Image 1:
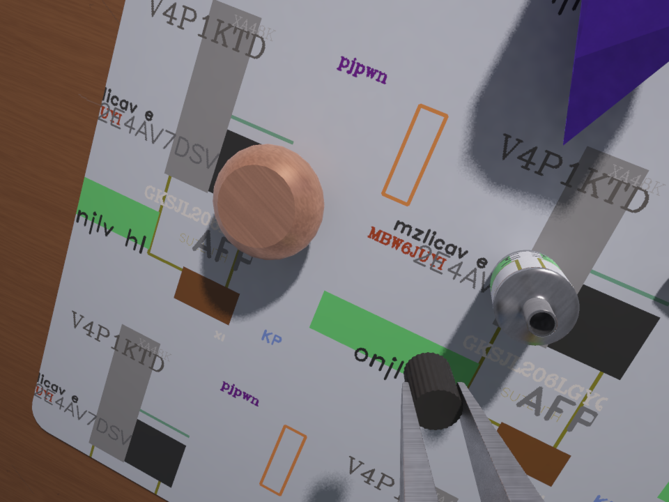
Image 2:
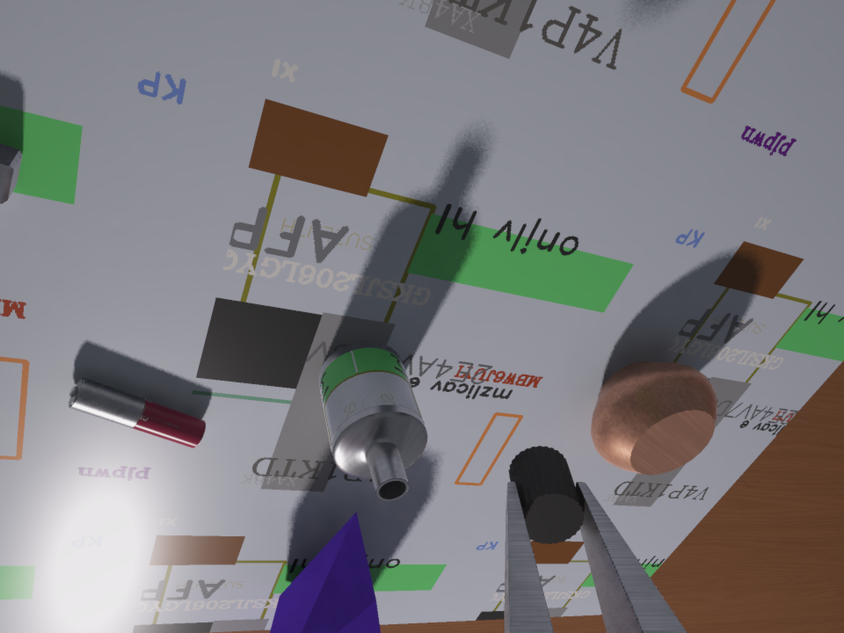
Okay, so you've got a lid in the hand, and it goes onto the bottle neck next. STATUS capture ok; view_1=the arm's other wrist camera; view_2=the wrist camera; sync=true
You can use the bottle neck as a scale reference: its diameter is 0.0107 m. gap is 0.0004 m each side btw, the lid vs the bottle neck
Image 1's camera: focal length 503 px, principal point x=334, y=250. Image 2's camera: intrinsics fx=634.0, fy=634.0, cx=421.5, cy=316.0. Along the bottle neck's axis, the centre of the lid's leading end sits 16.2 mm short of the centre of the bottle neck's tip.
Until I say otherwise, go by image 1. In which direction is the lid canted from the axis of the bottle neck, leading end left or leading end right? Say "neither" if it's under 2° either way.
Left

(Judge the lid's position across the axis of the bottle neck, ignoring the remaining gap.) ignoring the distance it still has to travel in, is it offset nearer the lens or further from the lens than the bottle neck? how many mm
further from the lens, 11 mm

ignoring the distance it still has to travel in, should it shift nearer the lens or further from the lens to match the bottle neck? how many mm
nearer the lens, 11 mm

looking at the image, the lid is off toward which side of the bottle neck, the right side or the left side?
the left side

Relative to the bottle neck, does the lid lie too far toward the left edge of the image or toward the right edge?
It lies too far toward the left edge.

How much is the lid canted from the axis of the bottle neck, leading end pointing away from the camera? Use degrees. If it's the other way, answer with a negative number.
-14
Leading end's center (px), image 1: x=426, y=371
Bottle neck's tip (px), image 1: x=542, y=323
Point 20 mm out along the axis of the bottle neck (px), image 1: x=550, y=344
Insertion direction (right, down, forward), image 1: [0.25, -0.21, 0.95]
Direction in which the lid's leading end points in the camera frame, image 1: [0.00, -0.42, 0.91]
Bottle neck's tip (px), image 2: x=392, y=490
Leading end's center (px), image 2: x=538, y=470
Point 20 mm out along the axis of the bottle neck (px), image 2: x=407, y=545
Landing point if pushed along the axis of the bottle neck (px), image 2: x=517, y=429
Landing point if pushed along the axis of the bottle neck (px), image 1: x=429, y=353
